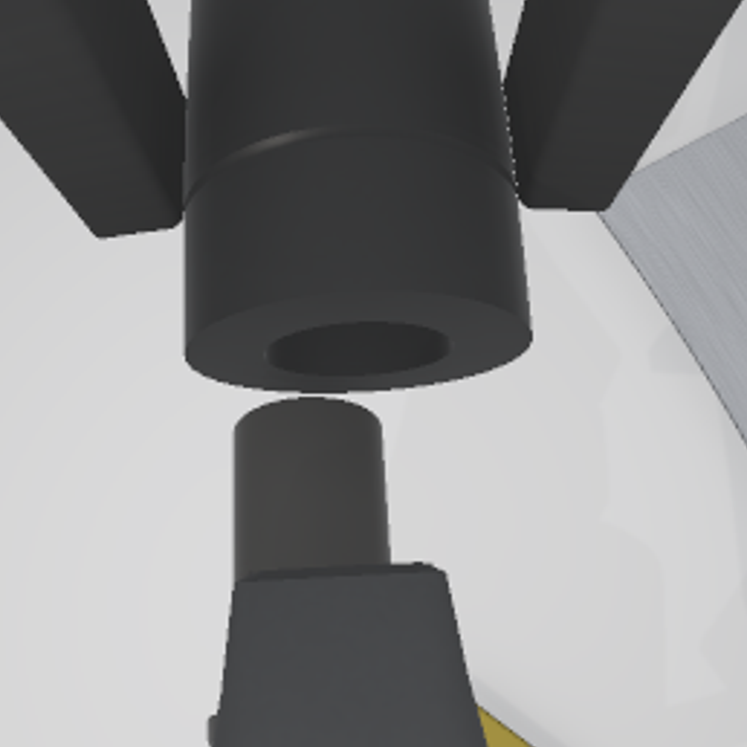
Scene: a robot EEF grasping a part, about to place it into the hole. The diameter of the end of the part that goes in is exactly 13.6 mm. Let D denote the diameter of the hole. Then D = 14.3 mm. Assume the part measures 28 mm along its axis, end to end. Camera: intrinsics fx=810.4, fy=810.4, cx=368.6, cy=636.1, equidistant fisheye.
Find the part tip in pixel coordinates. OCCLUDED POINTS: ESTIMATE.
[307, 433]
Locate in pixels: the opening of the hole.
[358, 352]
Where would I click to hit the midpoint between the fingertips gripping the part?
[341, 571]
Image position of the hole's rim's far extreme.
[356, 376]
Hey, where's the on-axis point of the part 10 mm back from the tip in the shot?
[311, 535]
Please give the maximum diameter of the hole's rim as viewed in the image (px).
190 px
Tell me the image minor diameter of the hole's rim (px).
54 px
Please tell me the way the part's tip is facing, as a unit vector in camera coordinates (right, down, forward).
[-0.05, -0.97, 0.22]
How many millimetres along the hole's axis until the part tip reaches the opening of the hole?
3.4 mm
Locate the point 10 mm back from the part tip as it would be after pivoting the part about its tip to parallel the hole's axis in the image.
[313, 541]
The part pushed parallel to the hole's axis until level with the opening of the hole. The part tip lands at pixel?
[306, 397]
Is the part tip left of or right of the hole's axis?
left
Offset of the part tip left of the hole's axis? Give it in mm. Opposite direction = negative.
+4.5
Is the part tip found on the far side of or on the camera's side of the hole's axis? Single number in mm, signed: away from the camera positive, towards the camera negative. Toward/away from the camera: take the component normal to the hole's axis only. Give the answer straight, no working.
+13.8
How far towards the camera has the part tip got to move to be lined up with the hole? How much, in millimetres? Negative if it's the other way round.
+13.8
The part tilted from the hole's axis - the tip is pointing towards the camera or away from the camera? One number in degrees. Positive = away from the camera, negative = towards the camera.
+16
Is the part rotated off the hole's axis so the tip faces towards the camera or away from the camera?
away
